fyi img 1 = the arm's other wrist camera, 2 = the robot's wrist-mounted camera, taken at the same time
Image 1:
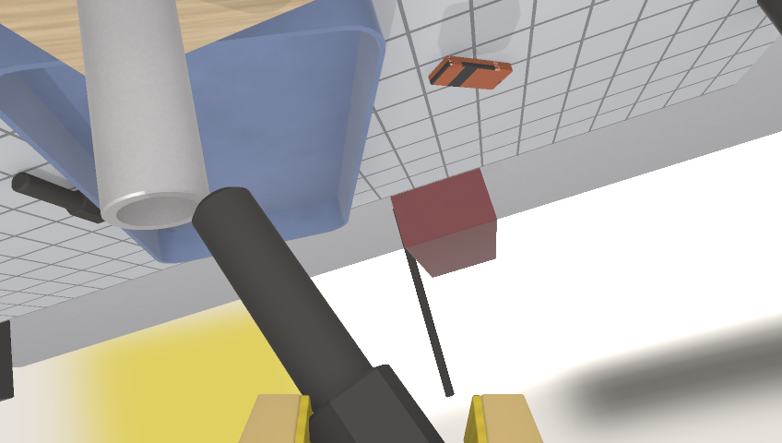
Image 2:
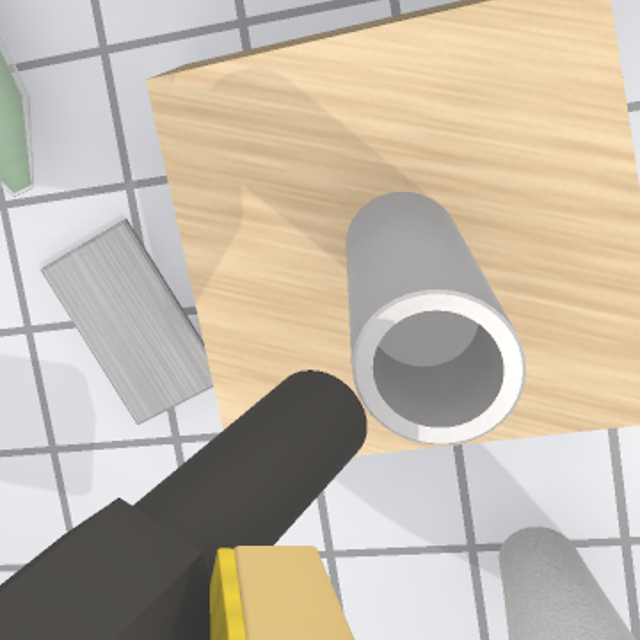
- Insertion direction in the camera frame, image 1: [-0.26, -0.93, 0.28]
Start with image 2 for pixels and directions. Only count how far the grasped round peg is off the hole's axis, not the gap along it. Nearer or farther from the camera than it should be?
farther
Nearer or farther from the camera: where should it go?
nearer
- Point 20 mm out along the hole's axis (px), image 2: [459, 446]
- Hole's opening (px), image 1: [158, 212]
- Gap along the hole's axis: 3.1 mm
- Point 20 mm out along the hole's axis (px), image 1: [175, 323]
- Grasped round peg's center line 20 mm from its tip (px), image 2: [240, 491]
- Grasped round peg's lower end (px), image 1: [218, 203]
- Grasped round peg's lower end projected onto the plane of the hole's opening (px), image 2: [324, 401]
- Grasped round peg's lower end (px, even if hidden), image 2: [323, 412]
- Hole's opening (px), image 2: [437, 369]
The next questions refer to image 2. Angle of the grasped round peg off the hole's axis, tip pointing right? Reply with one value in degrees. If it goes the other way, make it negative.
22
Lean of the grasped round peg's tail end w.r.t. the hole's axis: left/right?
Left
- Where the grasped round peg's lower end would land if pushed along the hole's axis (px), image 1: [215, 186]
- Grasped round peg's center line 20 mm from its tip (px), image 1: [282, 298]
